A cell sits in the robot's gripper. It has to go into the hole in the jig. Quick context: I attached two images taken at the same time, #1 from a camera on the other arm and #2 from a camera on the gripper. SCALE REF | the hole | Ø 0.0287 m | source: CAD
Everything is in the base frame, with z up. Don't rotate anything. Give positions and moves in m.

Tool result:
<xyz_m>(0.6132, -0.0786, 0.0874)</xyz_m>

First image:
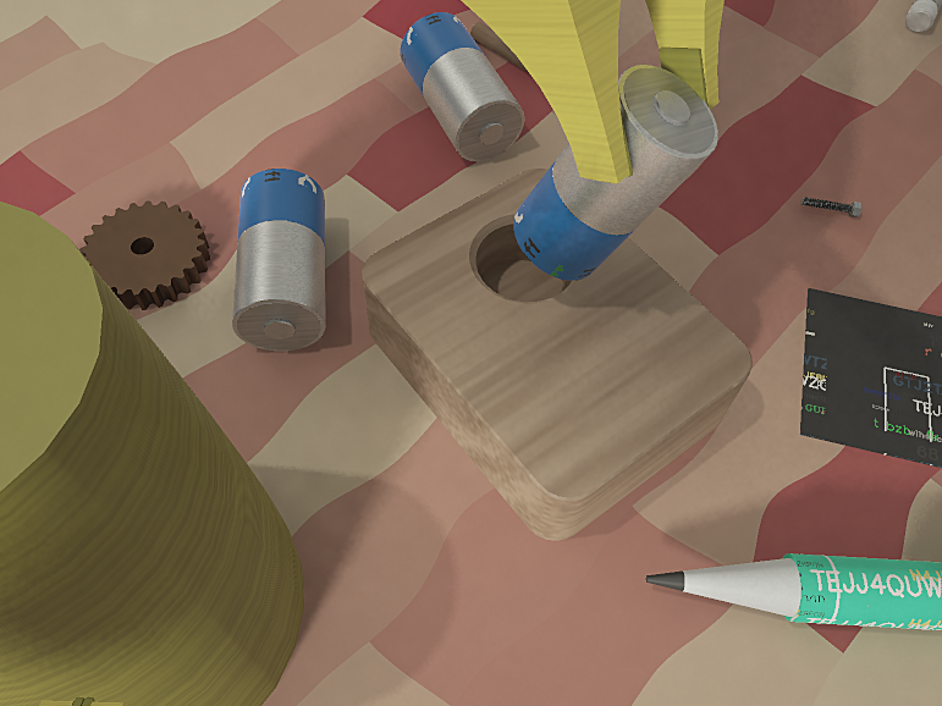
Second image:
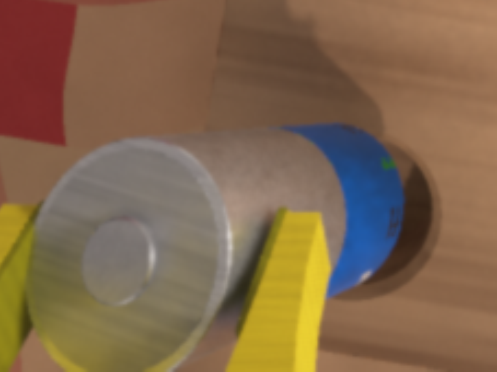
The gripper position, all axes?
(0.6132, -0.0786, 0.0874)

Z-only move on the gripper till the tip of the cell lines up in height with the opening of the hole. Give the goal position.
(0.6132, -0.0786, 0.0728)

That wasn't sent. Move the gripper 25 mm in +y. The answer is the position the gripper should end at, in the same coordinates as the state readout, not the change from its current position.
(0.6132, -0.0536, 0.0874)
